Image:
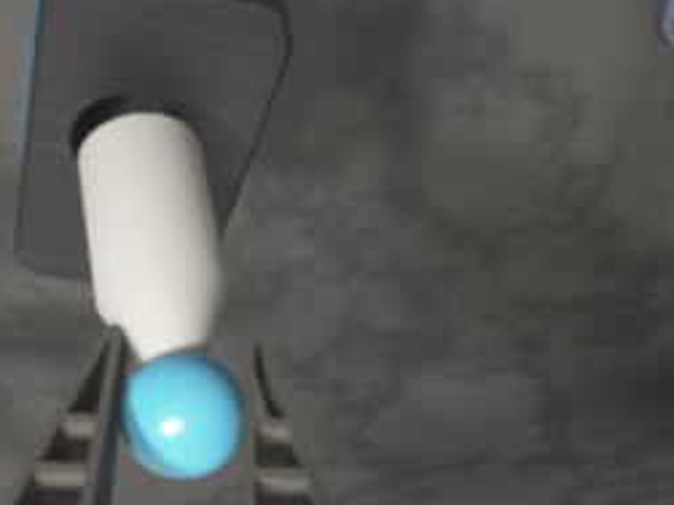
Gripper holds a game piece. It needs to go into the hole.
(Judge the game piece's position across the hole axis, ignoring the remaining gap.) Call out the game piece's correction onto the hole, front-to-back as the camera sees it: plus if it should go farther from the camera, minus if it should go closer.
+6.1 mm

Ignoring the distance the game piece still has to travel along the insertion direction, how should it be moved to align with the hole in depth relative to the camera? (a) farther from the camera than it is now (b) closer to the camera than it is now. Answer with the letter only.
a

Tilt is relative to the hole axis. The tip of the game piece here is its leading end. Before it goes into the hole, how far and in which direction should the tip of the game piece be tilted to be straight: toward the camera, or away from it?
7.7° away from the camera

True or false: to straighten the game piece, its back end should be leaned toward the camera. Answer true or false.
true

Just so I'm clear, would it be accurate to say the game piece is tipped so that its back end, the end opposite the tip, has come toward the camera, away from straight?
No

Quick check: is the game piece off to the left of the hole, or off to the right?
It's off to the right.

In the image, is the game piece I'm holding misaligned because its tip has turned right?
No

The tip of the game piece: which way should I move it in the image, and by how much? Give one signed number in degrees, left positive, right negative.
-7.4°
